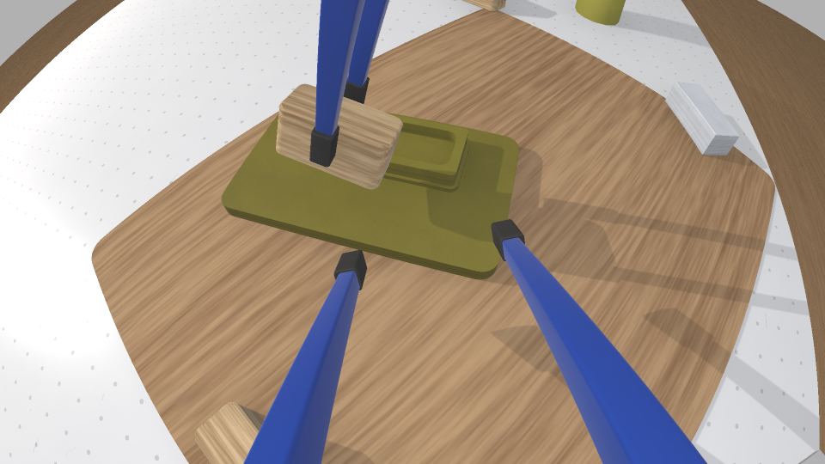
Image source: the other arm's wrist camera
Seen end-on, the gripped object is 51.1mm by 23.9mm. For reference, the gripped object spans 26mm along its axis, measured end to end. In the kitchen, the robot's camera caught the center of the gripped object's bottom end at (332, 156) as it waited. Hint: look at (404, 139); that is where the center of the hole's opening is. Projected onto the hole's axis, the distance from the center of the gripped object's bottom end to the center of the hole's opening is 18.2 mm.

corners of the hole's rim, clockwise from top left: (366, 116), (458, 133), (447, 166), (349, 147)
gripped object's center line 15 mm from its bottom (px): (338, 131)
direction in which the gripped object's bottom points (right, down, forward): [-0.29, 0.60, 0.75]
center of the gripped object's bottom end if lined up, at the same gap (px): (403, 113)
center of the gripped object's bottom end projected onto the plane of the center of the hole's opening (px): (338, 182)
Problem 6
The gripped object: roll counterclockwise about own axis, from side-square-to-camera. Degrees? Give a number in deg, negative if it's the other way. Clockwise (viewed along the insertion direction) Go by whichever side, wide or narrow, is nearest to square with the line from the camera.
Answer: -15
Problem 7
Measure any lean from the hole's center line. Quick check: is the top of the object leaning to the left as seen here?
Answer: No.
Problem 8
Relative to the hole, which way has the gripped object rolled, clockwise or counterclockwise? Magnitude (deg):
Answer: 1 deg counterclockwise
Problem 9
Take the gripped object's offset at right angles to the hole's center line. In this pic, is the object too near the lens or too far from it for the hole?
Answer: Too near
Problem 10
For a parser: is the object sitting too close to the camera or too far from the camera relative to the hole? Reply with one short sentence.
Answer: It is too close to the camera.
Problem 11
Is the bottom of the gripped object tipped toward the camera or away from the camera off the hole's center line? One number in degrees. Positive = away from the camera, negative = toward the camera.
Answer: -3
